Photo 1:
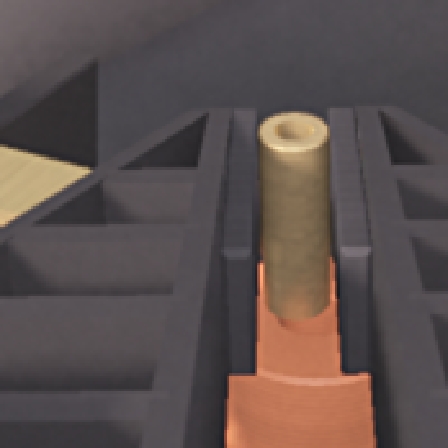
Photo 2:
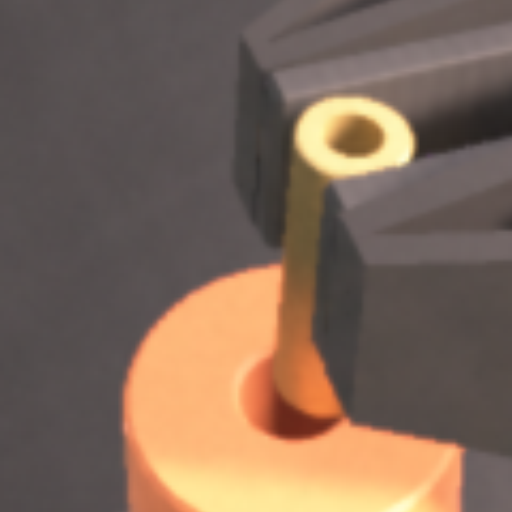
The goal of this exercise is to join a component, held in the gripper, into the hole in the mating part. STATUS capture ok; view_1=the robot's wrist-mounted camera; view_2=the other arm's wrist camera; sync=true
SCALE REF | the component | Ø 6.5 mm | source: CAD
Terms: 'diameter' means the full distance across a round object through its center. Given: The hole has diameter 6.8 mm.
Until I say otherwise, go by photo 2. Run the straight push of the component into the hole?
No. Swing the component's back end 4° left, pivoting on its tip. Move the component 2 mm left and 1 mm away from the camera. Then push it straight in.
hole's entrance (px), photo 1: (313, 312)
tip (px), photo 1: (297, 297)
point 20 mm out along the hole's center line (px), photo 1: (315, 127)
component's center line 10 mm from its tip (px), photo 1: (295, 209)
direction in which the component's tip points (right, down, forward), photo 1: [0.03, 0.94, 0.35]
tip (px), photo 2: (326, 371)
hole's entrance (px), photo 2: (294, 389)
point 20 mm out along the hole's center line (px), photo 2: (294, 137)
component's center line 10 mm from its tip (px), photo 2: (340, 248)
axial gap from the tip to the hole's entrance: 3 mm
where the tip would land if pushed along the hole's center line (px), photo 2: (326, 402)
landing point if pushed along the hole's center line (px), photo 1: (297, 321)
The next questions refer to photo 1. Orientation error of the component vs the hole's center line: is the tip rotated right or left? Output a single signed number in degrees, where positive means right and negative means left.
1
